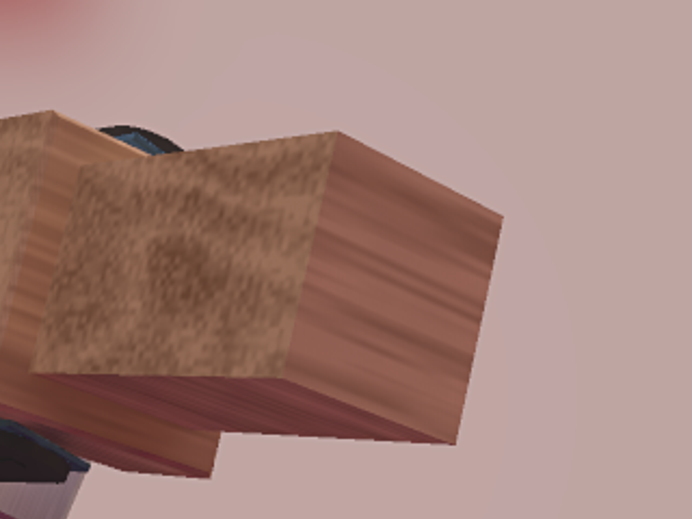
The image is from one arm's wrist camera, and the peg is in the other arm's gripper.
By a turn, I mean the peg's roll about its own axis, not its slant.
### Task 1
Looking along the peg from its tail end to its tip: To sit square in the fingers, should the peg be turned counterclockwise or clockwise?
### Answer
counterclockwise

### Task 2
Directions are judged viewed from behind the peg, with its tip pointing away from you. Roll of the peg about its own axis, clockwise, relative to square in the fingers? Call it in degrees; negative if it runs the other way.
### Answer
+11

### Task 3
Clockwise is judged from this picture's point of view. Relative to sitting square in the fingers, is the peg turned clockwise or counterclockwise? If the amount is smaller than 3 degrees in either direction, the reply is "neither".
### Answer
counterclockwise

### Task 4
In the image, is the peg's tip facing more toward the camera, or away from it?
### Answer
toward
